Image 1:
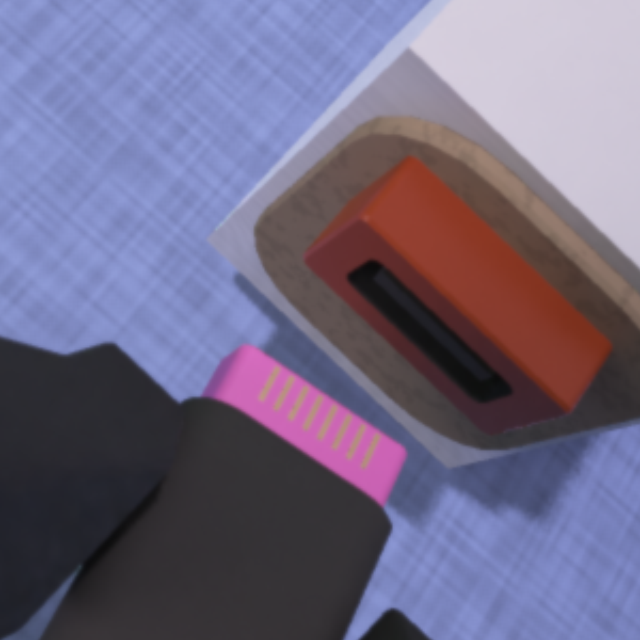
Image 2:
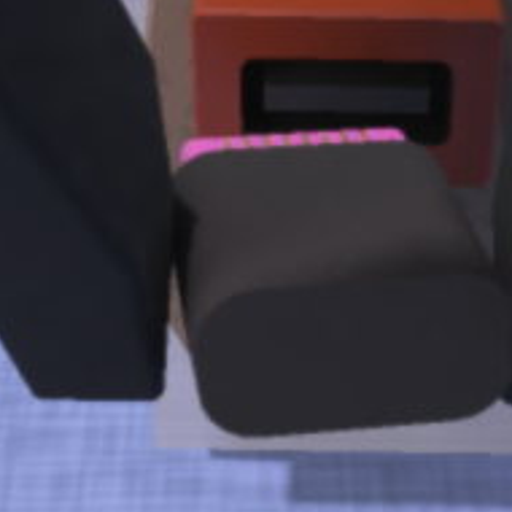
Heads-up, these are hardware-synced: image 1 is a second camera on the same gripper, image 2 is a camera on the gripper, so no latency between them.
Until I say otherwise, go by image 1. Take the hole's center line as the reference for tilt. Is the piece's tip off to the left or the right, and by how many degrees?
The left, 11°
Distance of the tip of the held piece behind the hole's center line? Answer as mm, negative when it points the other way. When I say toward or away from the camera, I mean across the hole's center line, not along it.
-1
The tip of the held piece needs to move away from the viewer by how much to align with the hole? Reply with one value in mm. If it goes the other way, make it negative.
+1
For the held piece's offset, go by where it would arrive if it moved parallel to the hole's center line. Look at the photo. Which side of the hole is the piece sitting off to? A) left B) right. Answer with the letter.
A
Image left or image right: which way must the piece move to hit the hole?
Image right
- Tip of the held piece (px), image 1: (313, 405)
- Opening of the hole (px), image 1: (427, 333)
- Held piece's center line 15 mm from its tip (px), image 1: (238, 553)
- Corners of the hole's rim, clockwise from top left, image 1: (341, 277), (374, 255), (518, 392), (477, 405)
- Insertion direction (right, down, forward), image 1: [0.59, -0.64, 0.48]
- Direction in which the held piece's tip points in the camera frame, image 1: [0.43, -0.72, 0.54]
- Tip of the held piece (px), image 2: (293, 177)
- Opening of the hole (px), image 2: (346, 103)
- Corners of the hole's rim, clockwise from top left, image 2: (238, 57), (455, 61), (449, 147), (241, 143)
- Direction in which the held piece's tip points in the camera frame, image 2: [-0.18, -0.57, 0.80]
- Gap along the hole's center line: 13 mm
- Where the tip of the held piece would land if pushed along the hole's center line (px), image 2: (297, 105)
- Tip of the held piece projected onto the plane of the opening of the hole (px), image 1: (394, 303)
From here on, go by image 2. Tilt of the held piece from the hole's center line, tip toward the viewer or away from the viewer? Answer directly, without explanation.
Away
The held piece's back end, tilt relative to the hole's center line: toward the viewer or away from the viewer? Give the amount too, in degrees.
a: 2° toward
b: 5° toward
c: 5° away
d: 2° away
b
